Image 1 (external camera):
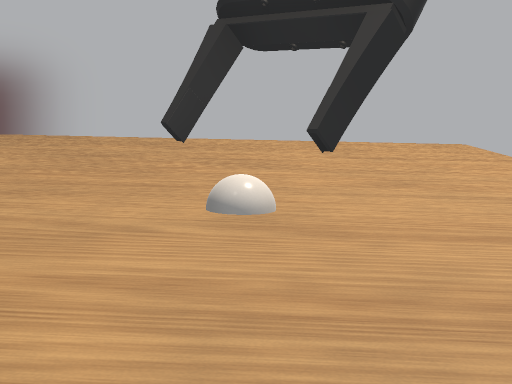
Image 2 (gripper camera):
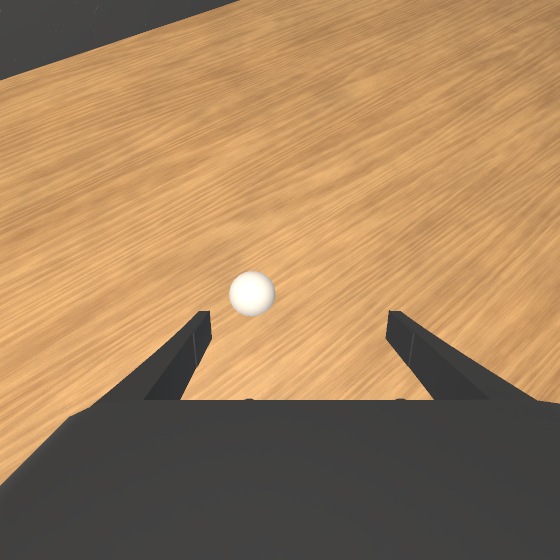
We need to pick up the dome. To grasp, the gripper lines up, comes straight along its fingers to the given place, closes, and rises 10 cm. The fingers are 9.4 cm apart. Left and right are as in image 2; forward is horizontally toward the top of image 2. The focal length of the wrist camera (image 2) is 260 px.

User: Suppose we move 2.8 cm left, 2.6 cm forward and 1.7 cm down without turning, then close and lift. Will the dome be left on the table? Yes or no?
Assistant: Yes
